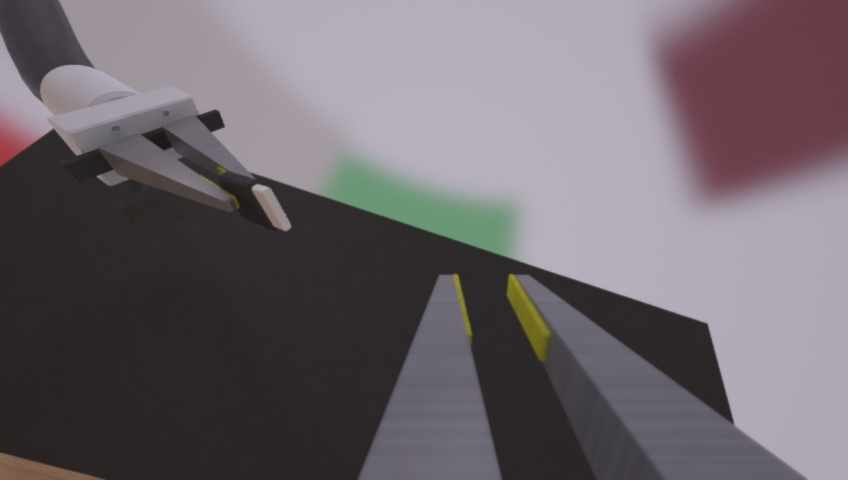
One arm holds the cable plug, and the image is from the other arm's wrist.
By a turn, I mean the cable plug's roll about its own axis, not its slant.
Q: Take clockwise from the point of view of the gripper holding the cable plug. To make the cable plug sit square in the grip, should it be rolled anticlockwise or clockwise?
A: anticlockwise
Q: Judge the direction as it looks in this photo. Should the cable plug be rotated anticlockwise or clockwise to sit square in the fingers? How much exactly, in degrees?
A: 3° clockwise
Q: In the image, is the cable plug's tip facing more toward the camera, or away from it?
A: toward
